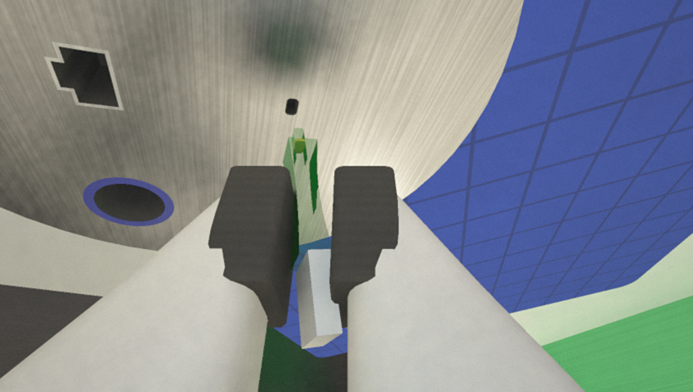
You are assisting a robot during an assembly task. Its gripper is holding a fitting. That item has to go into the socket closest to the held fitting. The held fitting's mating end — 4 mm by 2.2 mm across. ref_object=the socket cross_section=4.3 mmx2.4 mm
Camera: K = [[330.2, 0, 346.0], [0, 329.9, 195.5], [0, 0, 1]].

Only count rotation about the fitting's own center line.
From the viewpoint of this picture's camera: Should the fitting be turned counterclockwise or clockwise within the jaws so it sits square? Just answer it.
counterclockwise
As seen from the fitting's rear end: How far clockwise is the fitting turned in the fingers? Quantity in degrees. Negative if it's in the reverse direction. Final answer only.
+17.8
